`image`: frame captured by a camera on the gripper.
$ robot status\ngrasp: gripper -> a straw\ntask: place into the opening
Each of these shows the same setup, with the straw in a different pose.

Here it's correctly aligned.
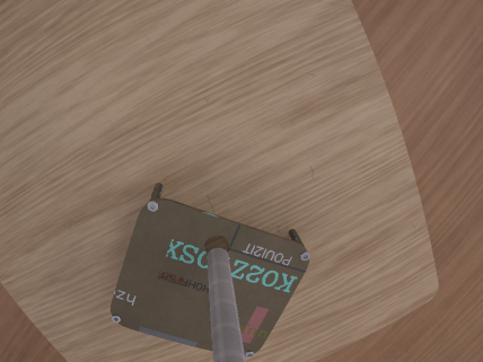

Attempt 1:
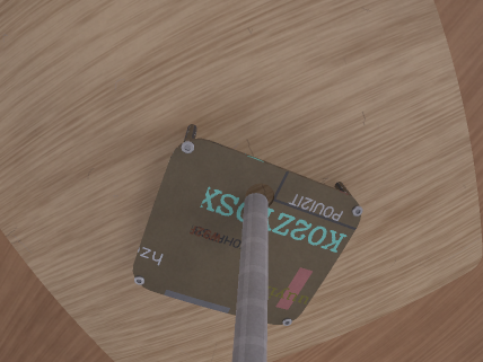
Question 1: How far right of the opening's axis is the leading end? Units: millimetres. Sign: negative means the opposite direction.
-2
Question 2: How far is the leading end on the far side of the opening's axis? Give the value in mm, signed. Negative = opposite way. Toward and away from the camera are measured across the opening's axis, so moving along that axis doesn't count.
2
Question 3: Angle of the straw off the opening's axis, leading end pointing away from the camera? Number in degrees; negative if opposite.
-11
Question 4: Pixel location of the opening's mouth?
[259, 196]
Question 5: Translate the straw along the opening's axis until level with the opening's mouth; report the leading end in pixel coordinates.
[255, 200]

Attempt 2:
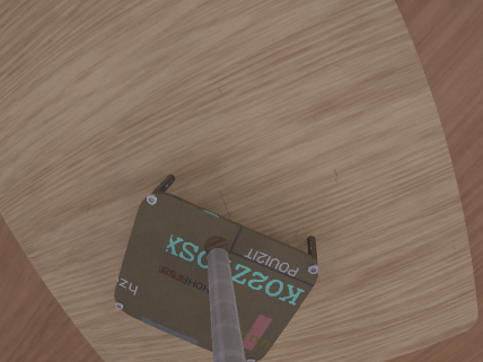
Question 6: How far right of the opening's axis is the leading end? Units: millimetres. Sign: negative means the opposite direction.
2
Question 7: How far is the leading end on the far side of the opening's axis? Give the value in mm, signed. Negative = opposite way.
4
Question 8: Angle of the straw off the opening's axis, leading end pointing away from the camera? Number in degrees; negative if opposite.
7
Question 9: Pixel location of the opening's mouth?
[217, 247]
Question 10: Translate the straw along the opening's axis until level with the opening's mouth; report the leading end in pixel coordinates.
[218, 255]

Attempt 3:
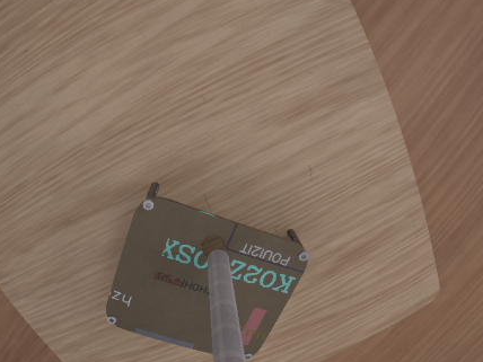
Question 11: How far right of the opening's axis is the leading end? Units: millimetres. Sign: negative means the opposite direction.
2
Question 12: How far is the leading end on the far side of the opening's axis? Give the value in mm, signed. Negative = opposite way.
3
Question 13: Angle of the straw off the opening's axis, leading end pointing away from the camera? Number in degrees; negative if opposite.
0
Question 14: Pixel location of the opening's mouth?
[213, 246]
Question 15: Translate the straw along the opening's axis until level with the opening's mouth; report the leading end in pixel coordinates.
[217, 251]

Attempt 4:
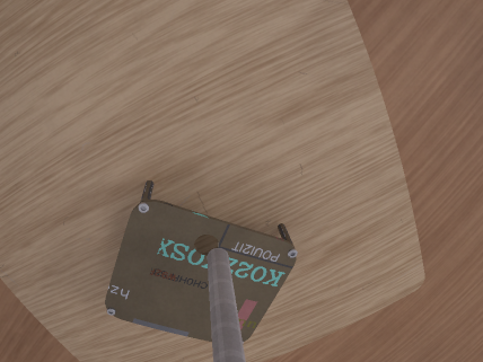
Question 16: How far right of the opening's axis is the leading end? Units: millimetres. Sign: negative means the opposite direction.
5
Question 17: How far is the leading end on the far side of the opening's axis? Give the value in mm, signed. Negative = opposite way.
-3
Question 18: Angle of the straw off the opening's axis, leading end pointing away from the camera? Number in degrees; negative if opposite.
5
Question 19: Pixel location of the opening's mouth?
[206, 245]
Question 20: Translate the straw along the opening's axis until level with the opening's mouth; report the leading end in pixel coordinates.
[215, 239]

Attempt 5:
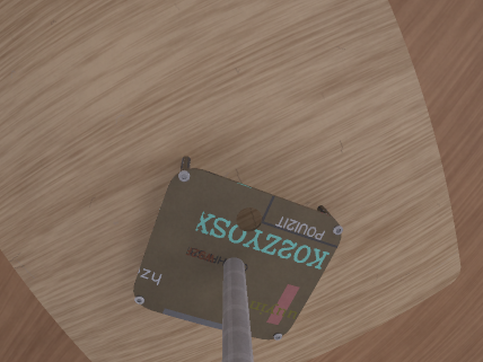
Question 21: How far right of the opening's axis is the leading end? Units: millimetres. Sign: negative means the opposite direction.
-13
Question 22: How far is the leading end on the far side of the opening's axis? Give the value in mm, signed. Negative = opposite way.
20
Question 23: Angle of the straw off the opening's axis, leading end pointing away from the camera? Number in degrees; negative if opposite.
4
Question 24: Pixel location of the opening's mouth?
[249, 219]
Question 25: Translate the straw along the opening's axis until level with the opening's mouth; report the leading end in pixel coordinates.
[232, 258]

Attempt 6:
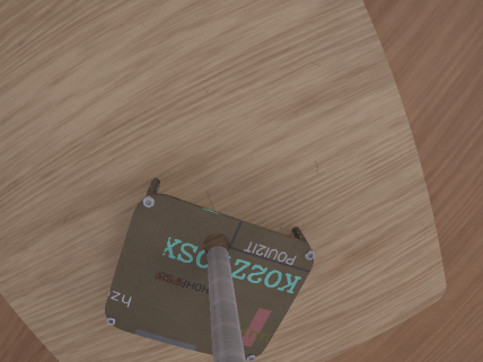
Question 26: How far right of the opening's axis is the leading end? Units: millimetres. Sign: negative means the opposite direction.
0
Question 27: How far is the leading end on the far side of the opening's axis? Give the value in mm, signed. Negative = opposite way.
5
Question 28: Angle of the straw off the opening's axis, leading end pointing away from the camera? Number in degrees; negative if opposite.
-1
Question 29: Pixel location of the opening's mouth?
[216, 245]
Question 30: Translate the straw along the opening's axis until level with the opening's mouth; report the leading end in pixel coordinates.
[217, 253]

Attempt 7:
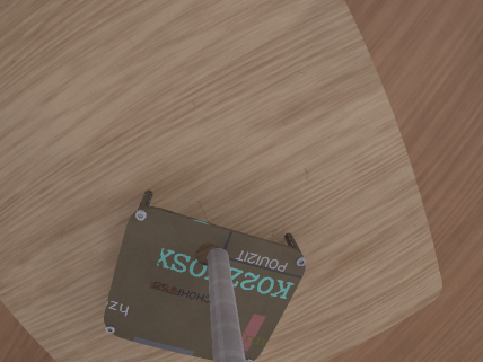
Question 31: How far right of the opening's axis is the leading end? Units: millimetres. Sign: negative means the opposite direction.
5
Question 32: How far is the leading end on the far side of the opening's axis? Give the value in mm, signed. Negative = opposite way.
-1
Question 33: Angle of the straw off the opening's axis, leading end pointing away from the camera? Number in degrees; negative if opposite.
0
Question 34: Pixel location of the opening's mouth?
[208, 254]
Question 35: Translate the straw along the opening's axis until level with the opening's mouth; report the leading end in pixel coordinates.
[217, 253]
